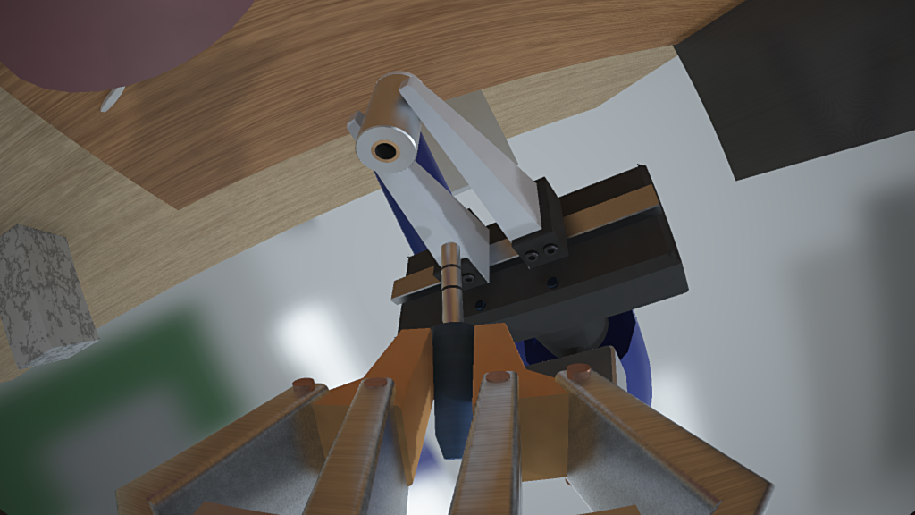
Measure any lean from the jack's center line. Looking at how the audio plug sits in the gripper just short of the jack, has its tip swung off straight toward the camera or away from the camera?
Its tip has swung 6° toward the camera.

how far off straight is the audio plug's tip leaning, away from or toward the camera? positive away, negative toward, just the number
-6°

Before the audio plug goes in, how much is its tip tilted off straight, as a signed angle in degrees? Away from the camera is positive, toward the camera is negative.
-6°

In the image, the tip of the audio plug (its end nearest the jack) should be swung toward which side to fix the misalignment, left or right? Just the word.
right

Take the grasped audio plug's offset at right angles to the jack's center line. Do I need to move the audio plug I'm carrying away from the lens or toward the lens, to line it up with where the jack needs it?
I need to move it toward the lens.

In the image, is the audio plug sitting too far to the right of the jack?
Yes

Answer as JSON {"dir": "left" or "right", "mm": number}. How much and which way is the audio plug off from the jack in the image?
{"dir": "right", "mm": 24}

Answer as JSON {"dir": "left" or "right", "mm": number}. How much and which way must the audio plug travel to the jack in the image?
{"dir": "left", "mm": 24}
